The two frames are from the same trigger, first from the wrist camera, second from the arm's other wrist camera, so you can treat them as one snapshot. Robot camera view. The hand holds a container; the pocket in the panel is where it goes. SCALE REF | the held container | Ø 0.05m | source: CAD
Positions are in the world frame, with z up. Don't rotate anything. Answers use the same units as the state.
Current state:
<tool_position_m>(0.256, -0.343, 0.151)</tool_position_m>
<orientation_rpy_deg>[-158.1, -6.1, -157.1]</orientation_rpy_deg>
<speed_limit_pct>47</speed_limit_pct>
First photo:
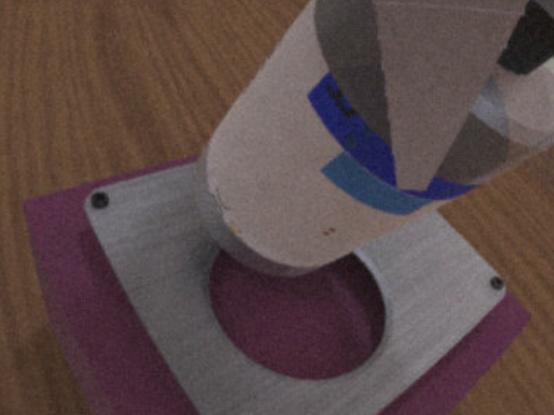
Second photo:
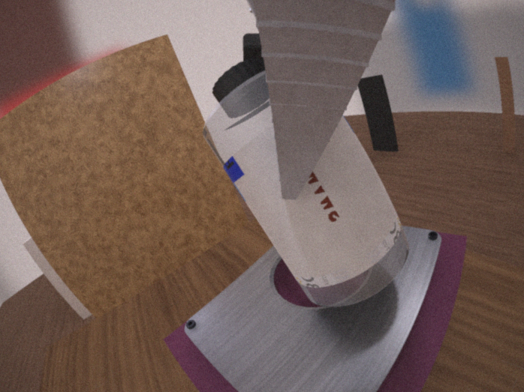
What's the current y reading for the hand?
-0.343 m
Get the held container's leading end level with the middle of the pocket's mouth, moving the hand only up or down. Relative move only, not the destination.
(0.000, 0.000, -0.013)
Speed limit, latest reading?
47%
